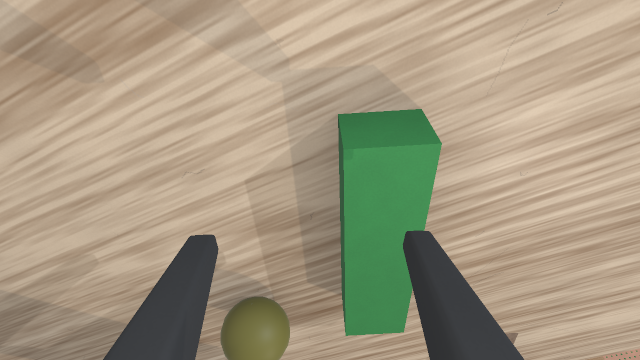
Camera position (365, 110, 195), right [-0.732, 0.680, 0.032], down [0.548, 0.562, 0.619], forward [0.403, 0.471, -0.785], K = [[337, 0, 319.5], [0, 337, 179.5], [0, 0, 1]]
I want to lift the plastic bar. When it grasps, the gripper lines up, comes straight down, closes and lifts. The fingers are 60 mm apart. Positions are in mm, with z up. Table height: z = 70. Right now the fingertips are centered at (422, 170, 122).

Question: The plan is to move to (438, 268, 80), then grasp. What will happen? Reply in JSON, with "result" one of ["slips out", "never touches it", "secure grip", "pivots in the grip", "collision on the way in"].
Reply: {"result": "collision on the way in"}
